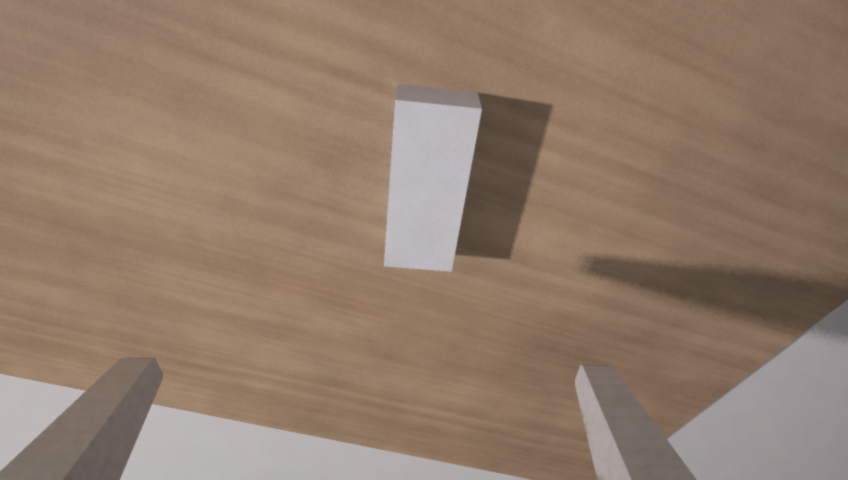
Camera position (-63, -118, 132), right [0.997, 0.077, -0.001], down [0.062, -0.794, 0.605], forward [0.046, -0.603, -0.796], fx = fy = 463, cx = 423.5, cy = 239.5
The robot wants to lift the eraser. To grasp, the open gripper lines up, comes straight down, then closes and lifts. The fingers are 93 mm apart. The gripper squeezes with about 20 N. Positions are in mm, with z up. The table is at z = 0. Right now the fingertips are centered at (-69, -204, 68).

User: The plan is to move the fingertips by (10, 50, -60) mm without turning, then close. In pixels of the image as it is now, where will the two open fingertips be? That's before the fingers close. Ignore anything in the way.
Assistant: (252, 57) and (606, 66)

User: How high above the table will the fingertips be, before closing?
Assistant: 7 mm

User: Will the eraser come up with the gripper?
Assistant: No.

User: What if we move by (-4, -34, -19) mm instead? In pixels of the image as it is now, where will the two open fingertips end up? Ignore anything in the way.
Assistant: (203, 384) and (515, 389)

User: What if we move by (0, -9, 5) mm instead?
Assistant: (159, 411) and (572, 417)
